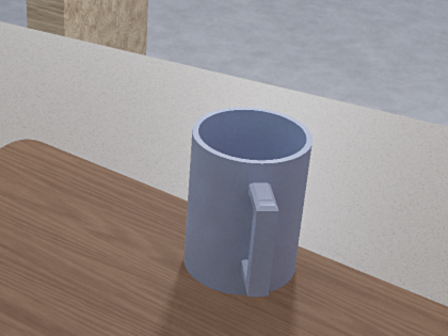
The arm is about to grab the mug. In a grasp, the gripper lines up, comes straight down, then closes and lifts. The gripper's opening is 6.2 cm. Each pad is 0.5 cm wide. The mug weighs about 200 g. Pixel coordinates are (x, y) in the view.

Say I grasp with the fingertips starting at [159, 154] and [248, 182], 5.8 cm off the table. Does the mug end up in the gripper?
Yes
